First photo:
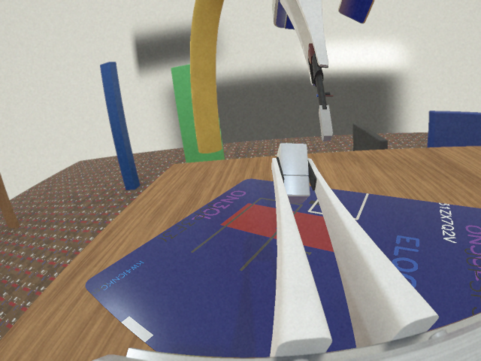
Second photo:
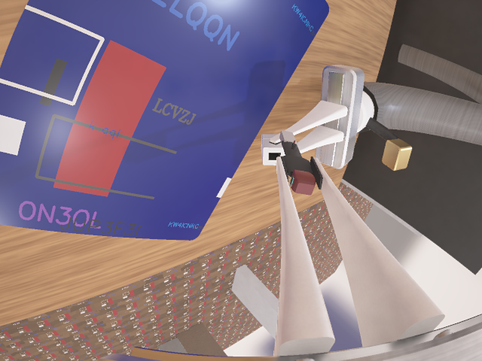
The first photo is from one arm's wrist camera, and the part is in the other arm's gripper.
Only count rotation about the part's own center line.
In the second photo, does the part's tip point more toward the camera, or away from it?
Away
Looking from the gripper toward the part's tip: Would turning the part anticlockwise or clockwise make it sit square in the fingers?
Anticlockwise
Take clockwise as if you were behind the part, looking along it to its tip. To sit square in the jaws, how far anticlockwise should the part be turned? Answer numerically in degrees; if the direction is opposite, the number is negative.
10
